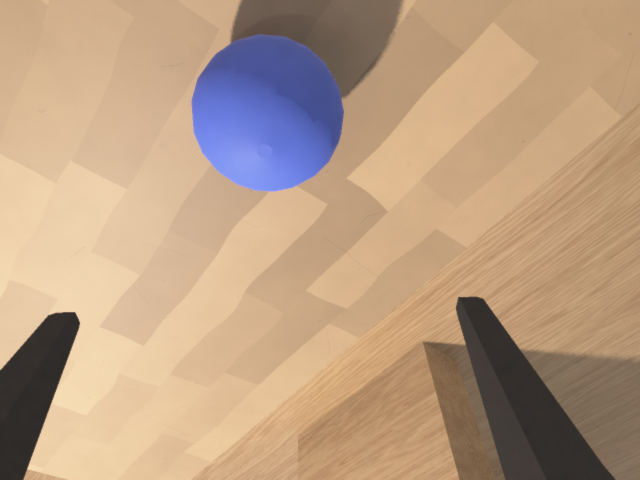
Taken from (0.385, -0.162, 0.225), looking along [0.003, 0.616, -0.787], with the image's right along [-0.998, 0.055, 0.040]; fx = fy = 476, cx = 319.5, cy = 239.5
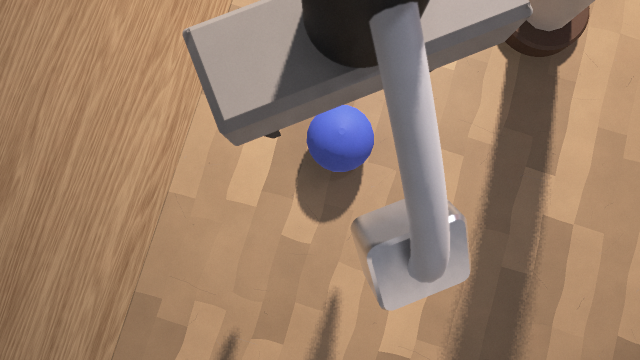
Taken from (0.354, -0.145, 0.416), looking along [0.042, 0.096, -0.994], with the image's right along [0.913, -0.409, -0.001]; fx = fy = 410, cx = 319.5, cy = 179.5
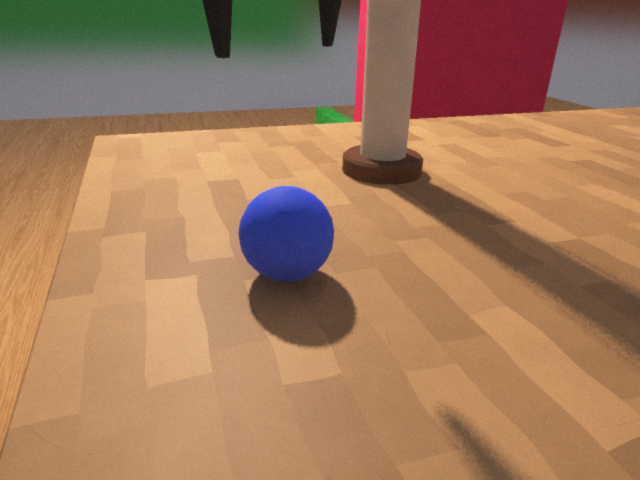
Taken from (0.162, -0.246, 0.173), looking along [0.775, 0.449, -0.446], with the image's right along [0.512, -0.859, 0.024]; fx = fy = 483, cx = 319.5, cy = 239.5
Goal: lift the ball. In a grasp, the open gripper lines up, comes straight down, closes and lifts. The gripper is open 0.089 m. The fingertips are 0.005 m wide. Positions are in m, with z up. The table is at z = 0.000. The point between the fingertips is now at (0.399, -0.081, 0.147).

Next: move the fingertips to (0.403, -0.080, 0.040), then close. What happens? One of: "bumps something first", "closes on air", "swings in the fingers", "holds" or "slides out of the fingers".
holds

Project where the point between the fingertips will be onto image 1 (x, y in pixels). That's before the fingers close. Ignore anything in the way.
(270, 122)

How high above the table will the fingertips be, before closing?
0.040 m
